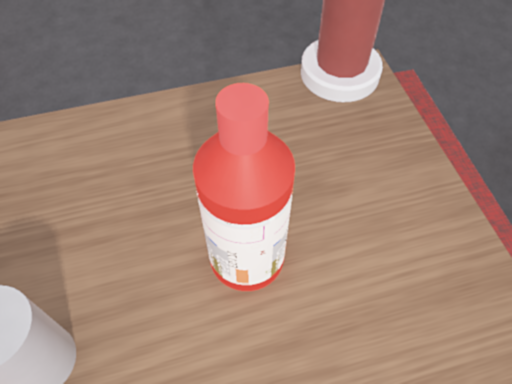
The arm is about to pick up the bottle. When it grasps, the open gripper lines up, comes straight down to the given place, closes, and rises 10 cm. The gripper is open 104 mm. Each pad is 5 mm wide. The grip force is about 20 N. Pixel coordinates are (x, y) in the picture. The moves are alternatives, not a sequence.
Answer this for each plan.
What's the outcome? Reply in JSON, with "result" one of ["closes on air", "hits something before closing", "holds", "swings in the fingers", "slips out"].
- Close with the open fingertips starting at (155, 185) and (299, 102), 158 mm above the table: {"result": "holds"}
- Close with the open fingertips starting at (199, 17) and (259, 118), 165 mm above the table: {"result": "hits something before closing"}
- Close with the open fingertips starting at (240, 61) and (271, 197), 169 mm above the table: {"result": "holds"}
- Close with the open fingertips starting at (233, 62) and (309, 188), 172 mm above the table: {"result": "slips out"}
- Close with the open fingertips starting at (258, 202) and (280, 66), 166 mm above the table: {"result": "slips out"}
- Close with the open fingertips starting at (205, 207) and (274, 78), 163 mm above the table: {"result": "holds"}
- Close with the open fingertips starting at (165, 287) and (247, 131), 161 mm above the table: {"result": "hits something before closing"}
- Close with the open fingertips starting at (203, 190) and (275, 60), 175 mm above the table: {"result": "holds"}
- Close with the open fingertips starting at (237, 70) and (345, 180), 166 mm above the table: {"result": "closes on air"}
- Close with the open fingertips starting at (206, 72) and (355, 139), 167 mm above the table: {"result": "closes on air"}
